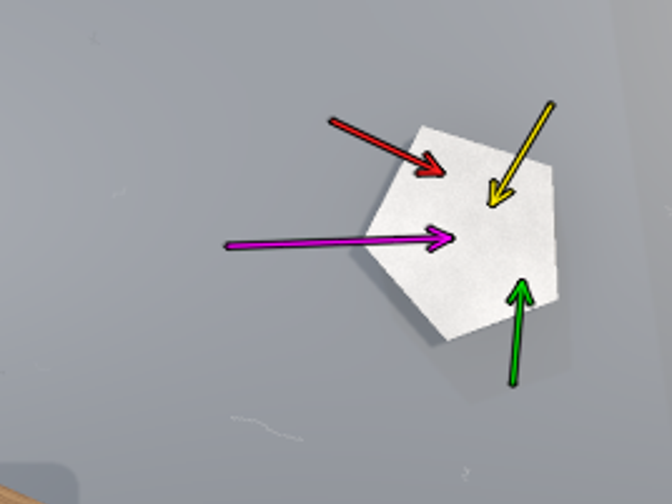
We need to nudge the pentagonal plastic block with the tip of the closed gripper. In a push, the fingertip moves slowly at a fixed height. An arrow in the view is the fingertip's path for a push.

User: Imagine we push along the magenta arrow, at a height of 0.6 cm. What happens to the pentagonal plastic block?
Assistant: It slides along with almost no turn.
